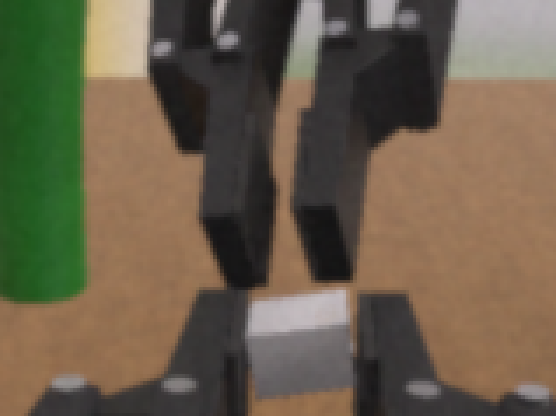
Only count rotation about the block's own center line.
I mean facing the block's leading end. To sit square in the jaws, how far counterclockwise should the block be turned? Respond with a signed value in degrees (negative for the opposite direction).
+9
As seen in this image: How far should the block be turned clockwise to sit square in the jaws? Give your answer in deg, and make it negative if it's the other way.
+9
